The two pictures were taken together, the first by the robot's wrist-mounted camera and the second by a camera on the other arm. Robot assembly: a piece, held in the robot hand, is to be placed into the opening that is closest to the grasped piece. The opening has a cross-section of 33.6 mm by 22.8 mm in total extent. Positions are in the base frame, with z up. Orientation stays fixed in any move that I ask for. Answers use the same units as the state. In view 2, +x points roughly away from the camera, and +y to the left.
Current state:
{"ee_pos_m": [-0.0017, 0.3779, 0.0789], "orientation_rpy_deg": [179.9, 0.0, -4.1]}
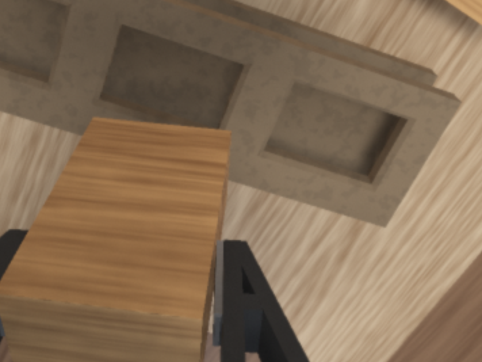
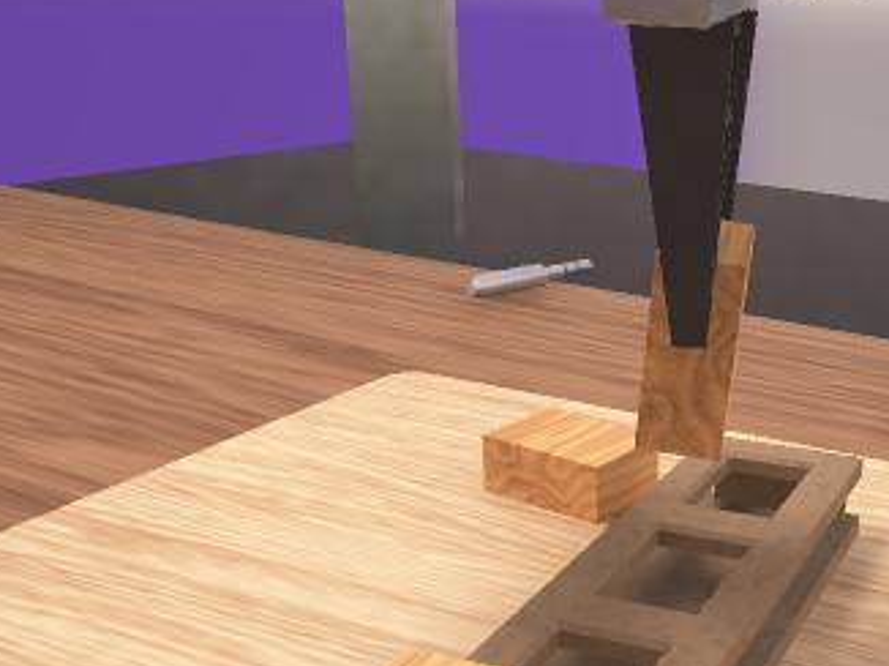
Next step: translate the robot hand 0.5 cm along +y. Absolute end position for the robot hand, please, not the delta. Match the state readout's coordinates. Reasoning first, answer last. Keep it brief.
Now at [-0.0017, 0.3779, 0.0789]
Move by [0.0000, 0.0050, 0.0000]
x: -0.0017 + 0.0000 = -0.0017
y: 0.3779 + 0.0050 = 0.3829
z: 0.0789 + 0.0000 = 0.0789
Final answer: [-0.0017, 0.3829, 0.0789]
